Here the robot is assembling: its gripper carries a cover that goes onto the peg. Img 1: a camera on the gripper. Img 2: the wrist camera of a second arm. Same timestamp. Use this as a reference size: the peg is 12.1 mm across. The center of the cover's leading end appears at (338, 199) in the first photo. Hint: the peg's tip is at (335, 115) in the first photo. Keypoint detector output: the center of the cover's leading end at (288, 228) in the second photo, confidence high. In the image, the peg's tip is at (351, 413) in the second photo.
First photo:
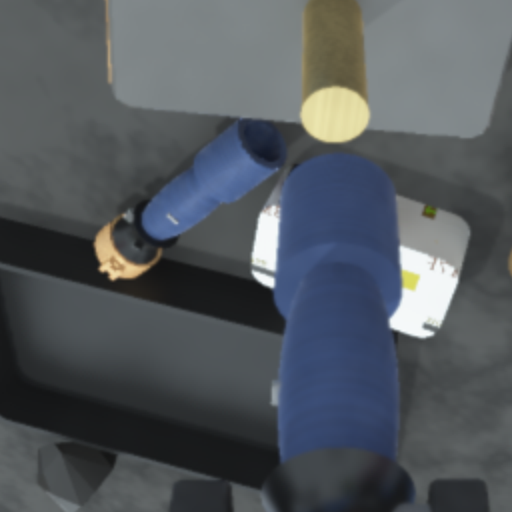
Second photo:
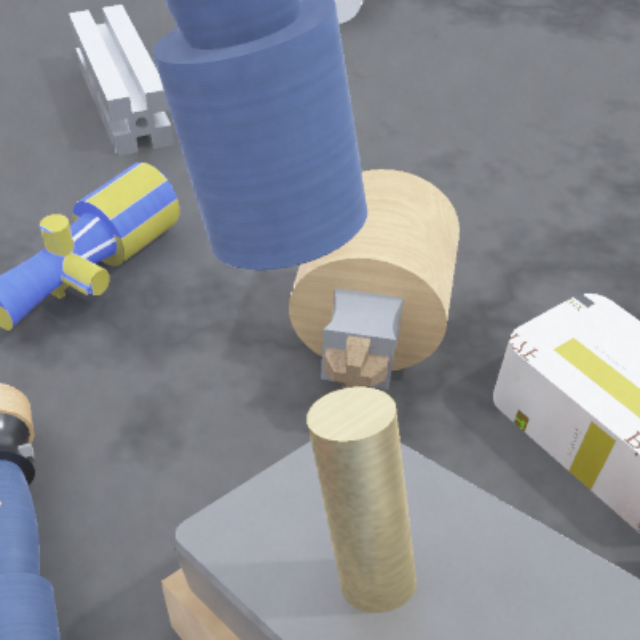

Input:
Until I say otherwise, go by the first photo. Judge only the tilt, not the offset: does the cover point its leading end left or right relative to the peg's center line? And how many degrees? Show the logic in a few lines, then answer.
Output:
Leading end at (338, 199)
50 mm back along its center line: (338, 468)
If it were straight, that would be at (345, 484)
The difference has a component of 6.8 px left
At about 8.77 px/mm, that's 6.8 / 8.77 = 0.8 mm
Its back end leans asin(0.8 / 50) = 1° that way, so its leading end points right
Answer: Right, 1°

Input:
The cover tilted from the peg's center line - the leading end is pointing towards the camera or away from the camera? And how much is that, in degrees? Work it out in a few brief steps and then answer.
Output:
If it were straight, the cover would be seen about 41° from end-on
It's seen about 37° from end-on
Its back end leans 41 - 37 = 4° towards the camera, so its leading end points away from the camera
Answer: Away, 4°

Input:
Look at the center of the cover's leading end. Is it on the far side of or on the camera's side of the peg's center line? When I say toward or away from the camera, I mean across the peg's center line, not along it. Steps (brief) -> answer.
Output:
The first photo: leading end at (338, 199), peg at (335, 115)
The second photo: leading end at (288, 228), peg at (351, 413)
Let g be the gap along the axis, d the offset away from the first photo's camera, and s the offset to the right in the first photo
s ≈ 0.2 mm
In the first photo it looks 12.9 mm out along the axis: 0.59 g + 0.81 d = 12.9
In the second photo it looks -3.6 mm across the axis (right is positive): 0.72 d - 0.69 s = -3.6
Solving: g = 28.5 mm, d = -4.8 mm
Answer: Camera's side

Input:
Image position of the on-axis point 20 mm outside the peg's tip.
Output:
(336, 187)

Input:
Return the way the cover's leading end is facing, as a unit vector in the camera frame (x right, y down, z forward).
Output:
[-0.03, -0.62, 0.78]

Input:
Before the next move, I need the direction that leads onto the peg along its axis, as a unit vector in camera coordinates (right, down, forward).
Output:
[-0.05, -0.67, 0.74]

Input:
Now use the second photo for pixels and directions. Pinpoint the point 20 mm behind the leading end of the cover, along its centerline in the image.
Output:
(245, 36)

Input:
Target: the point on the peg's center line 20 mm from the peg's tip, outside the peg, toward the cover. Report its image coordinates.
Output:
(329, 279)

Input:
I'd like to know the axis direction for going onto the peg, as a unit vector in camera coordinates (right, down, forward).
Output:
[0.19, 0.75, 0.63]

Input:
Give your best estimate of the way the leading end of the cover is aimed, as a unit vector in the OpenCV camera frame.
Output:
[0.22, 0.71, 0.67]

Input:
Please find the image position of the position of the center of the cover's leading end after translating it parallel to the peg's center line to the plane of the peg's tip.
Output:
(326, 431)

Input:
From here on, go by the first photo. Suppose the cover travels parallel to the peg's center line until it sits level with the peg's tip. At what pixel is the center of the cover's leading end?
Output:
(335, 93)

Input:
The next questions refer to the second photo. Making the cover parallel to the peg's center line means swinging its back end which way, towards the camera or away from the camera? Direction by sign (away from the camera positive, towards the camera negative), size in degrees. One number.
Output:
3

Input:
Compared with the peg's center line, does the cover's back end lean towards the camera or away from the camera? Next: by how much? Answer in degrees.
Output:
Towards, 3°
